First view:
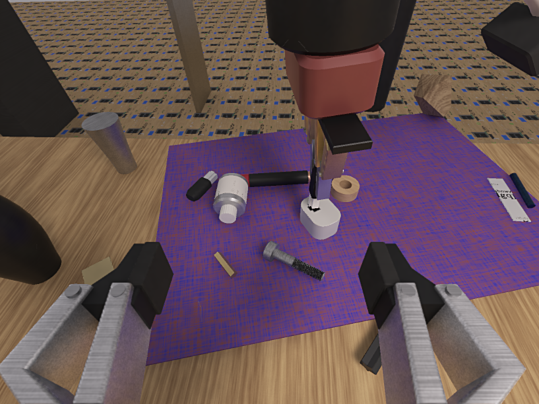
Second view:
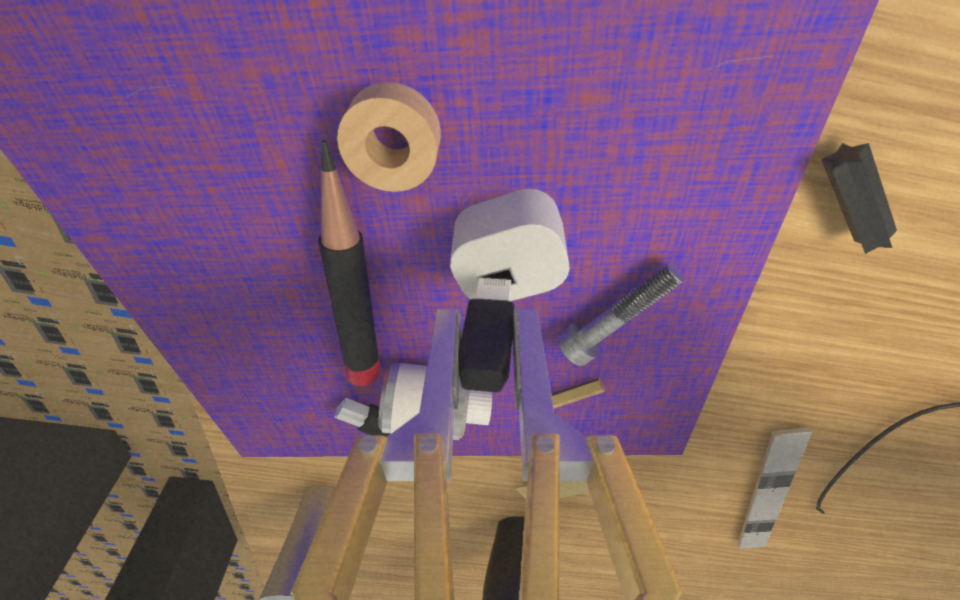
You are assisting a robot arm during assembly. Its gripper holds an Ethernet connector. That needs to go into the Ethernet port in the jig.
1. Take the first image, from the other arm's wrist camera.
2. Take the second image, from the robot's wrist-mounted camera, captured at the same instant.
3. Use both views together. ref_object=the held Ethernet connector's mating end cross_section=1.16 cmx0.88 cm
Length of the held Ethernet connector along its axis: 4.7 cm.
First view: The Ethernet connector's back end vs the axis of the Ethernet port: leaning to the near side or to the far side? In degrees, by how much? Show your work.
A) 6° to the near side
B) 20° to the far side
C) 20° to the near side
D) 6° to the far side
Leading end at [313, 204]
10 mm back along its center line: [315, 197]
If it were straight, that would be at [314, 197]
The difference has a component of 0.7 px to the far side
At about 0.73 px/mm, that's 0.7 / 0.73 = 1.0 mm
Its back end leans asin(1.0 / 10) = 6° that way, so its leading end points to the near side
Answer: D
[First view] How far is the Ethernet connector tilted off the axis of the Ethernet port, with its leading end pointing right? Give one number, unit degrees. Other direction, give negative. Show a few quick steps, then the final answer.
Leading end at [313, 204]
10 mm back along its center line: [315, 197]
If it were straight, that would be at [314, 197]
The difference has a component of 0.5 px right
At about 1.0 px/mm, that's 0.5 / 1.0 = 0.5 mm
Its back end leans asin(0.5 / 10) = 3° that way, so its leading end points left
Answer: -3
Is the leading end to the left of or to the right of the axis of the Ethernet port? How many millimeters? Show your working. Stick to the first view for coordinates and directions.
Leading end at [313, 204], Ethernet port at [313, 206]
Gap along the axis ≈ 2.8 mm
Pushed straight in, it lands at [313, 206]
Its miss has a component of 0.4 px left
Scale that way ≈ 0.97 px/mm
Offset = 0.4 / 0.97 = 0.4 mm
Answer: left, 0.4 mm
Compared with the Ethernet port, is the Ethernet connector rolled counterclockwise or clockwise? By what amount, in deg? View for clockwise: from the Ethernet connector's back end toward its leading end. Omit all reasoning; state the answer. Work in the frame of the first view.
clockwise, 21°
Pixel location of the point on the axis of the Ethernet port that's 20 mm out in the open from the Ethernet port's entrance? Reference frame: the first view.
[315, 193]
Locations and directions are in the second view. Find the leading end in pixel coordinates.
[495, 285]
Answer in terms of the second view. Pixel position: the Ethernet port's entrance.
[496, 280]
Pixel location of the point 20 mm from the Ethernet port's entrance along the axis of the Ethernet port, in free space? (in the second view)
[496, 318]
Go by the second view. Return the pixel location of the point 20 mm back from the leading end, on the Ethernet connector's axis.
[490, 321]
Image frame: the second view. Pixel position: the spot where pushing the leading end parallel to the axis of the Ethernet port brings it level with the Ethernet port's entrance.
[495, 280]
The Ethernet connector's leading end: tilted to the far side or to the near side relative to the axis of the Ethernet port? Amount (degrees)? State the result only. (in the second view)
far side, 4°
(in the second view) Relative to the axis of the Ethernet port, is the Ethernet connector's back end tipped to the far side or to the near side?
near side
